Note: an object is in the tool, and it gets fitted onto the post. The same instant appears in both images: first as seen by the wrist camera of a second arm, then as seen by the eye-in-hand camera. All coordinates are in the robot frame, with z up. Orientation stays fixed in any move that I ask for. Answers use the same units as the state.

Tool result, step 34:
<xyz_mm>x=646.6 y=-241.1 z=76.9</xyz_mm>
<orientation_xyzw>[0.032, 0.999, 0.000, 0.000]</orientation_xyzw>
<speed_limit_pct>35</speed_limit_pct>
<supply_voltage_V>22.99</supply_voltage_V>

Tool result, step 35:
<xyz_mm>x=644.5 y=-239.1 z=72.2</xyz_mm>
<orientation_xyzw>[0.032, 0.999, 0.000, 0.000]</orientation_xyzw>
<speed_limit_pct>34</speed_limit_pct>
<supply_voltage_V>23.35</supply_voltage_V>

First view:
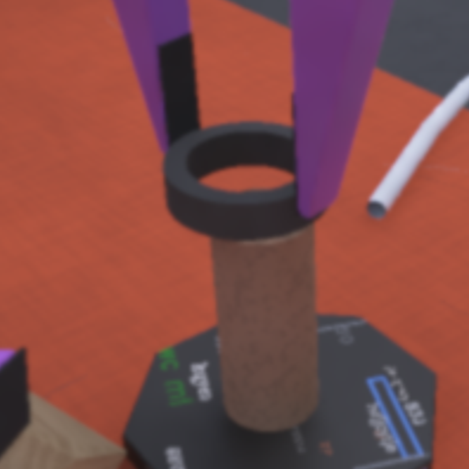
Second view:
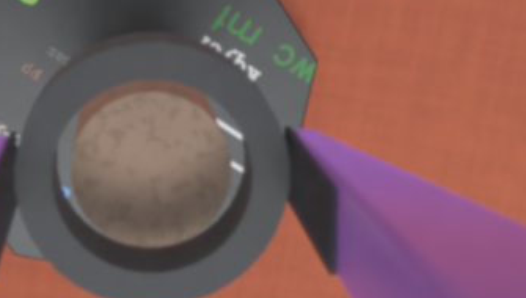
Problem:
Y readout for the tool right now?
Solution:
-239.1 mm
